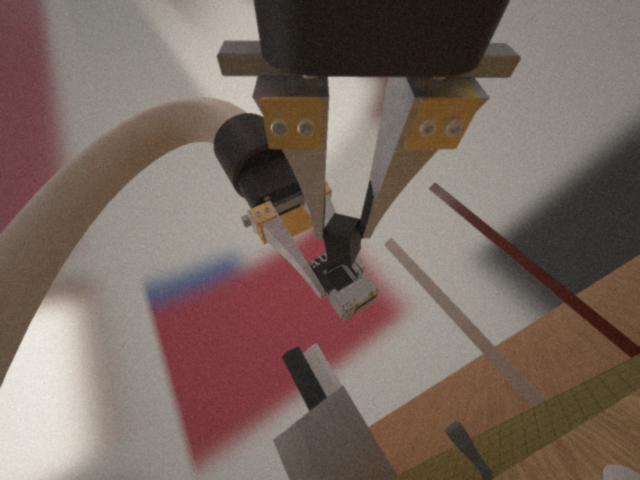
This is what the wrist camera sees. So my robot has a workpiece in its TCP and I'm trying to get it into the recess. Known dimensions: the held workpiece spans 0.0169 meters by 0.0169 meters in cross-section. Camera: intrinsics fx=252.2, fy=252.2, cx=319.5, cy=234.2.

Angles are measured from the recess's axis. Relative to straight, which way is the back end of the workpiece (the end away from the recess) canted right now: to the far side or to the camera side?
Far side

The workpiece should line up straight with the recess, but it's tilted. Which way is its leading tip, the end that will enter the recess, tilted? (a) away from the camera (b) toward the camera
b

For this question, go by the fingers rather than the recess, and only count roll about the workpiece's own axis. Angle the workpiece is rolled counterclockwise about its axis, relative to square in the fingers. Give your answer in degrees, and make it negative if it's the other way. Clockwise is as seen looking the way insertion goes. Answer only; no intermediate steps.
-28

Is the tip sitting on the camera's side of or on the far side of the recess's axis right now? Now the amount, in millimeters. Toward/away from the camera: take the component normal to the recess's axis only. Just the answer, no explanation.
far side, 1.1 mm

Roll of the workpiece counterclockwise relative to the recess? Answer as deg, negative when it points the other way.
32

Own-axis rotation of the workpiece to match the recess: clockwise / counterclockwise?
clockwise

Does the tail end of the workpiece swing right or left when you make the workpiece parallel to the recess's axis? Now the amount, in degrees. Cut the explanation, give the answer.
right, 7°

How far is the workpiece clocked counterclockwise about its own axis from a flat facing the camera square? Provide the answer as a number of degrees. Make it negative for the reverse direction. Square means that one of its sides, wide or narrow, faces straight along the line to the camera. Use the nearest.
-27
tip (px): [344, 254]
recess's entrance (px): [341, 274]
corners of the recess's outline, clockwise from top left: [322, 270], [345, 258], [361, 278], [338, 292]
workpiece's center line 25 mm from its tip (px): [341, 226]
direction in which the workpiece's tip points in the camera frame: [0.13, 0.70, 0.70]
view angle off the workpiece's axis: 40°
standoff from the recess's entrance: 25.9 mm
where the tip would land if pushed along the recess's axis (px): [342, 273]
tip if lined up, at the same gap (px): [343, 255]
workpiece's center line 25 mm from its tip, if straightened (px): [346, 231]
